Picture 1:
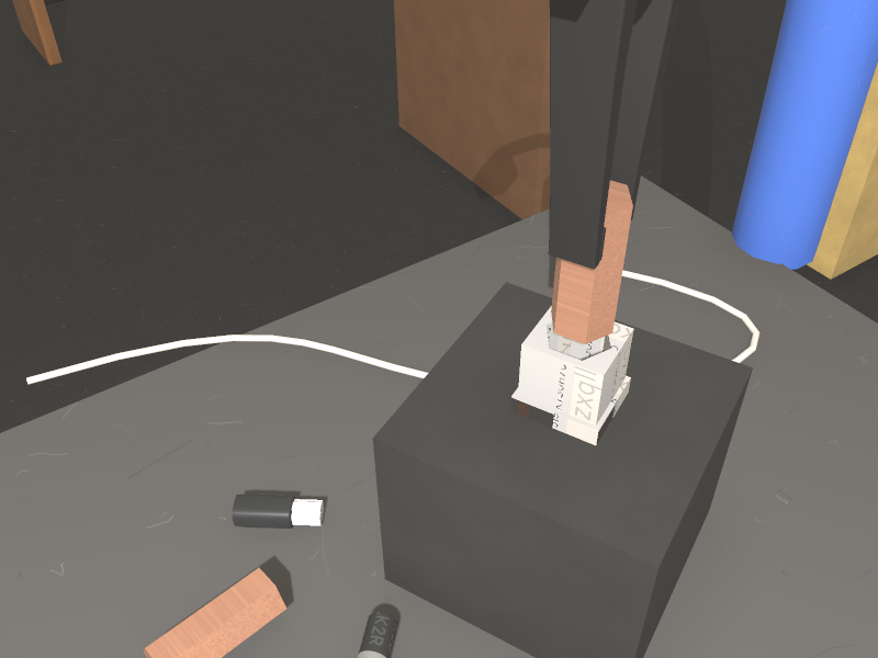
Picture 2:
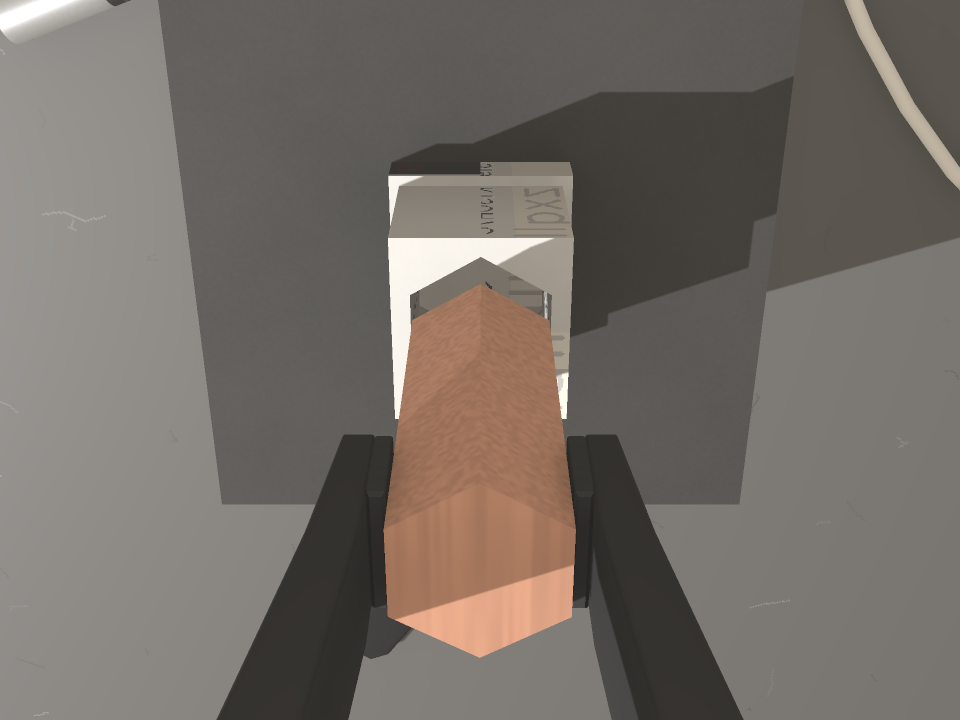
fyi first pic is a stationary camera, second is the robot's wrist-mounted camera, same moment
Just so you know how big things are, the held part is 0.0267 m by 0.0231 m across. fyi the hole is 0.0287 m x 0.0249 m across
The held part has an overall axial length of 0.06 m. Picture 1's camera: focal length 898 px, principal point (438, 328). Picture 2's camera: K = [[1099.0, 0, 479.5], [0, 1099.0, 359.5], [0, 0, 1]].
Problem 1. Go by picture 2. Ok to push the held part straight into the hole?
Yes. It's lined up and straight, so guide it straight in.
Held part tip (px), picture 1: (581, 322)
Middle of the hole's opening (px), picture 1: (578, 336)
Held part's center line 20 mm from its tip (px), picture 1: (586, 283)
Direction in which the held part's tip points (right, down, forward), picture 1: [0.01, 0.75, 0.66]
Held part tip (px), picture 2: (480, 355)
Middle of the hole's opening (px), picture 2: (480, 332)
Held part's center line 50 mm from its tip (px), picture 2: (479, 526)
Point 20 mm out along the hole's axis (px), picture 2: (480, 385)
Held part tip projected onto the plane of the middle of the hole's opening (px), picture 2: (480, 335)
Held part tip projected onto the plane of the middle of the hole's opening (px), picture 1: (579, 337)
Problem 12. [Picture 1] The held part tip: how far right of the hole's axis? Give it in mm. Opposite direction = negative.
0.6
